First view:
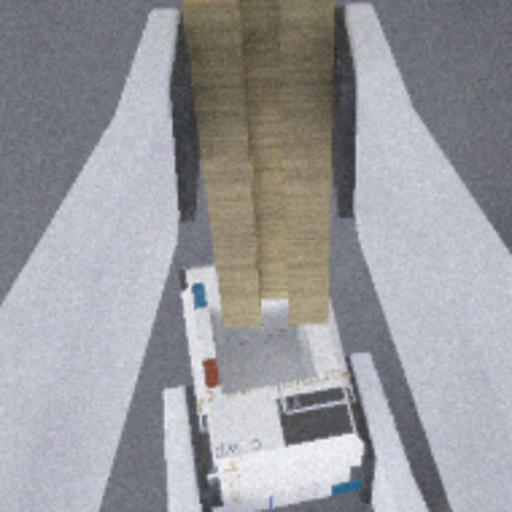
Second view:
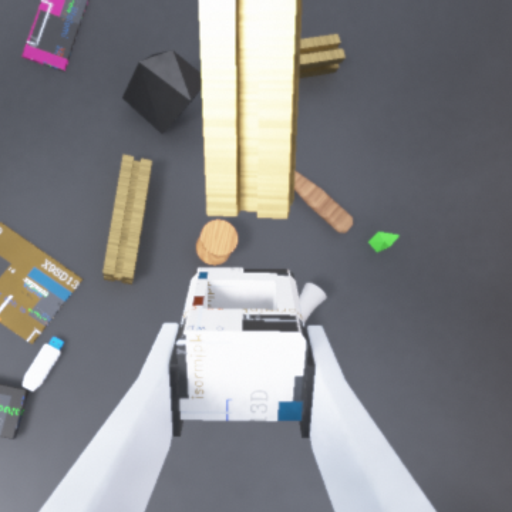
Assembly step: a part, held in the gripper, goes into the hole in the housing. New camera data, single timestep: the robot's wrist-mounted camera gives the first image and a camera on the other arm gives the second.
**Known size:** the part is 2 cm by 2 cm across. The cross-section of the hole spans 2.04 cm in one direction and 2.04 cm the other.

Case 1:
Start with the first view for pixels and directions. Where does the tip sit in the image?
(274, 279)
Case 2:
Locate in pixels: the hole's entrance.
(261, 341)
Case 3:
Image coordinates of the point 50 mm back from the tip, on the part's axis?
(265, 119)
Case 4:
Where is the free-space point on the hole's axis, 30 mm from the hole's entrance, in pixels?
(258, 268)
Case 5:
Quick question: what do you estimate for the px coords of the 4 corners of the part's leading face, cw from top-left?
(224, 238), (321, 234), (327, 324), (223, 328)
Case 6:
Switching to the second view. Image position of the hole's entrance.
(240, 293)
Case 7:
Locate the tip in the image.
(253, 206)
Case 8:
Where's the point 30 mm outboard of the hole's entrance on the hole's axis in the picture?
(241, 187)
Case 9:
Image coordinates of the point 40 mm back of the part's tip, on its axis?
(253, 30)
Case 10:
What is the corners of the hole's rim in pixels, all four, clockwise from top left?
(207, 279), (274, 280), (278, 309), (202, 308)
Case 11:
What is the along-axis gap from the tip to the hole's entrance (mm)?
25.2 mm
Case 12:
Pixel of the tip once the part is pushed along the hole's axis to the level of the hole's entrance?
(251, 294)
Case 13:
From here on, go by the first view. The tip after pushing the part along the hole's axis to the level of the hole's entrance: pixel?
(275, 340)
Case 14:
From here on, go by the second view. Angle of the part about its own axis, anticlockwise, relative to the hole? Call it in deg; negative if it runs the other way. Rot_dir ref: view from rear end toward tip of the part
-9
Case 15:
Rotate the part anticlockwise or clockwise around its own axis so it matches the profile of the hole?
Anticlockwise
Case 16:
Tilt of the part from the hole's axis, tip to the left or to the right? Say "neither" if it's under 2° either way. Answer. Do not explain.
neither
